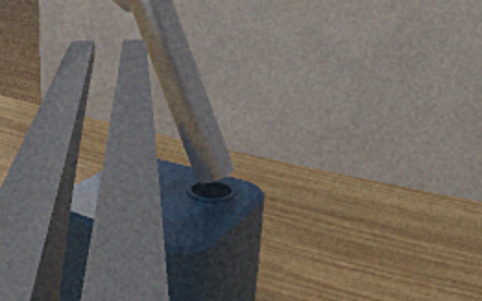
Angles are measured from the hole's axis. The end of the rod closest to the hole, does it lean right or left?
It leans right.
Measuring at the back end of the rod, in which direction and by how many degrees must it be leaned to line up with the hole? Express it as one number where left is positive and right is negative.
-22°
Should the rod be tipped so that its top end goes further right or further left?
right
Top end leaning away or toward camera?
away
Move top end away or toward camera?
toward
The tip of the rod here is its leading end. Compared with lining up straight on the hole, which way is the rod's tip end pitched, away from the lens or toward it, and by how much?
Toward the lens, 3°
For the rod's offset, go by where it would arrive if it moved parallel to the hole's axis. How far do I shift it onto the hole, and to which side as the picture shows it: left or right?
1 mm to the left
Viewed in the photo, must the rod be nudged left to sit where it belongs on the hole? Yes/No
Yes
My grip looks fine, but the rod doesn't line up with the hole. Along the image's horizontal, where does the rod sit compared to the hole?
To the right of it.
